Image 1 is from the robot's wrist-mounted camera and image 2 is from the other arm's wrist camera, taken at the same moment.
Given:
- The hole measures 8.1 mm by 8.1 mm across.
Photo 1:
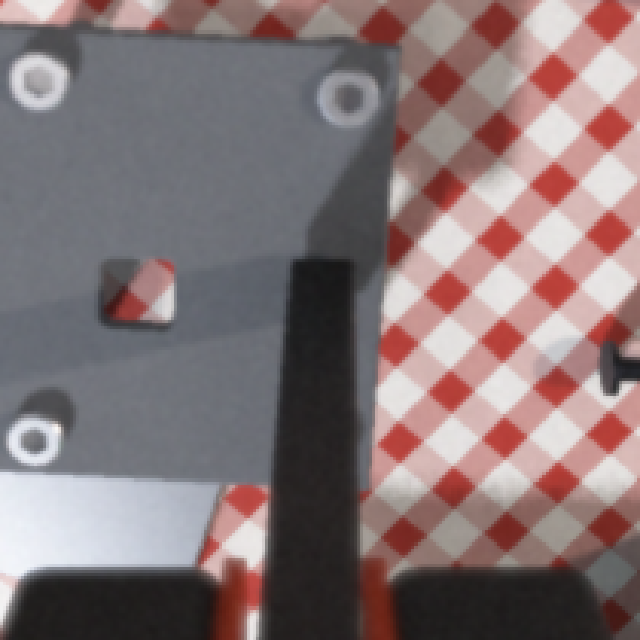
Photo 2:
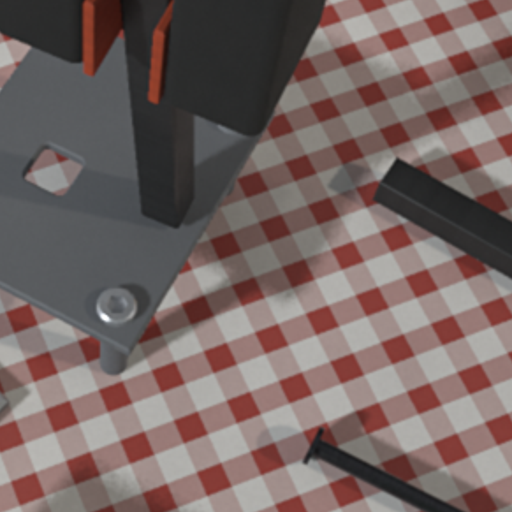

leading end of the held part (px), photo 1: (322, 287)
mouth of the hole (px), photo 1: (137, 293)
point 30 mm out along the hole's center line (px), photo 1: (89, 427)
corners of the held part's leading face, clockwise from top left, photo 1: (290, 258), (354, 259), (354, 316), (290, 315)
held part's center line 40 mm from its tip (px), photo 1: (313, 539)
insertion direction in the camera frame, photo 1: [0.00, -0.20, 0.98]
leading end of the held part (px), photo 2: (167, 204)
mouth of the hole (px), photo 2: (53, 168)
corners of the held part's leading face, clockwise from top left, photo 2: (157, 178), (196, 194), (178, 230), (139, 214)
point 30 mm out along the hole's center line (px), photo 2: (49, 66)
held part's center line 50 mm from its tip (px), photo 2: (160, 50)
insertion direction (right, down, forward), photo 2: [0.00, 0.42, 0.91]
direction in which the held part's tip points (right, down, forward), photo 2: [0.08, 0.33, 0.94]
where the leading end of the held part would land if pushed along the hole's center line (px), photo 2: (167, 209)
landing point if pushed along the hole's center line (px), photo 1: (322, 281)
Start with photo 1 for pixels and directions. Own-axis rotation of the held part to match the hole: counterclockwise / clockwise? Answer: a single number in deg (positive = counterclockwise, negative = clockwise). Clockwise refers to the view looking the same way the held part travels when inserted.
-3
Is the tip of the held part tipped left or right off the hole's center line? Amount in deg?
right, 1 deg
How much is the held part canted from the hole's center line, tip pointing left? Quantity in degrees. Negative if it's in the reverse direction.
-1
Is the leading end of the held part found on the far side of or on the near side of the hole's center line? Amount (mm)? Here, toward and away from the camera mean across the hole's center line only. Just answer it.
near side, 4.8 mm
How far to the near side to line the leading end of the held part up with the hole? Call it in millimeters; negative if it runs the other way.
-4.8
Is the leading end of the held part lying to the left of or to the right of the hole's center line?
right
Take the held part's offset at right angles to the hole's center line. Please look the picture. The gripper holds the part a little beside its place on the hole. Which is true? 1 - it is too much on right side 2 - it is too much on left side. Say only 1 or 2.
1
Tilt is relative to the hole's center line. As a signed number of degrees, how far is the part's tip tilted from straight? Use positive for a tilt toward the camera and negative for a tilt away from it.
+7°
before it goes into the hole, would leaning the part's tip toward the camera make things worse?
yes
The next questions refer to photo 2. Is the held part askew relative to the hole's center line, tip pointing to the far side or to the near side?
far side
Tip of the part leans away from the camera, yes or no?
Yes
